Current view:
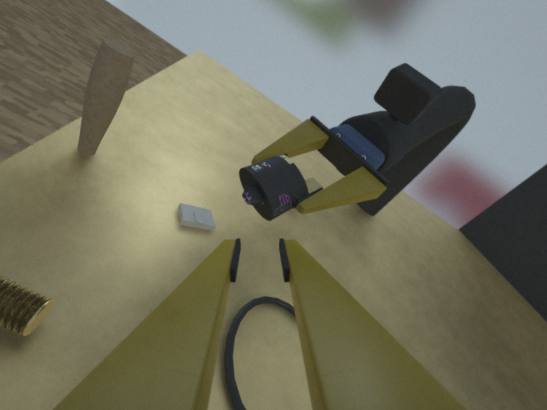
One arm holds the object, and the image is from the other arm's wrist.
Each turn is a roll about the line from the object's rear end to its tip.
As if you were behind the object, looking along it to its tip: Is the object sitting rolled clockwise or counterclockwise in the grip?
Counterclockwise
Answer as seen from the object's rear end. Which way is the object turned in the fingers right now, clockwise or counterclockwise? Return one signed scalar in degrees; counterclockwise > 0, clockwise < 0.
17
